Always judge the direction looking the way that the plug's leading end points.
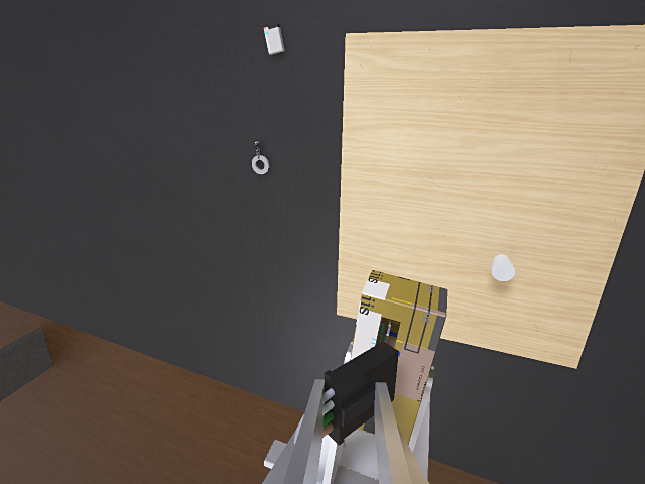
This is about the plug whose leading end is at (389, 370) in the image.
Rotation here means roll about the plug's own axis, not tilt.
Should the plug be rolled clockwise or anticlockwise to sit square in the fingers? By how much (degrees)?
anticlockwise, 2°
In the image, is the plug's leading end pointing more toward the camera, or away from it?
away
